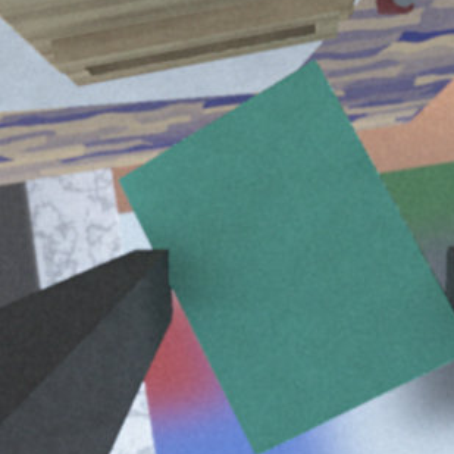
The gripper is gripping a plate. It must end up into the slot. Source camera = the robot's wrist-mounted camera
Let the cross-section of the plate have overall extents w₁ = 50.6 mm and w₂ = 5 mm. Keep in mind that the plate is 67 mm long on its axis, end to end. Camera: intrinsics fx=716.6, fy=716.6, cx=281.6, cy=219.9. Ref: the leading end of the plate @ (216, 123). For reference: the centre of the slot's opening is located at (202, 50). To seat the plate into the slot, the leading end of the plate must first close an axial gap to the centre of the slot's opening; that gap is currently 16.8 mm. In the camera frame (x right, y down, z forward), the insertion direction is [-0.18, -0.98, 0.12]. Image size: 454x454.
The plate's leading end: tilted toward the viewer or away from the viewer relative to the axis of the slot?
away

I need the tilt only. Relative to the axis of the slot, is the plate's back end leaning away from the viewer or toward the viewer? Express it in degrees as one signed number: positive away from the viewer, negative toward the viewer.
-2

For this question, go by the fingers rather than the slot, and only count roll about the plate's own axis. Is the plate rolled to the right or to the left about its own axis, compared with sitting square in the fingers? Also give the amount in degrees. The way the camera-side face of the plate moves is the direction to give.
left, 14°

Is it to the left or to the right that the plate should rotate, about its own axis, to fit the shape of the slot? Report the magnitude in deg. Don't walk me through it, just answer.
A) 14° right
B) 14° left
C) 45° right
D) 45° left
A

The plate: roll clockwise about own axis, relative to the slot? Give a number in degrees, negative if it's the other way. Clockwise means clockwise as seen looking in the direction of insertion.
-14

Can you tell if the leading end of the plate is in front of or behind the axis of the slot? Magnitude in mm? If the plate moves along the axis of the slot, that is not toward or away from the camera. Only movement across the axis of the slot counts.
in front, 0.4 mm

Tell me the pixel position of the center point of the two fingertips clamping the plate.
(307, 281)

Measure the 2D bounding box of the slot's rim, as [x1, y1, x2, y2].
[84, 23, 316, 76]

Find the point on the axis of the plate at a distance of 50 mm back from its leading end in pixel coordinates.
(324, 328)

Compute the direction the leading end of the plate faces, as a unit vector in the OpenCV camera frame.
[-0.46, -0.88, 0.13]

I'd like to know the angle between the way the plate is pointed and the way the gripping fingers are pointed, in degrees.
73°

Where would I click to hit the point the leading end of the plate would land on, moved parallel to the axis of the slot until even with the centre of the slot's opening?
(203, 49)
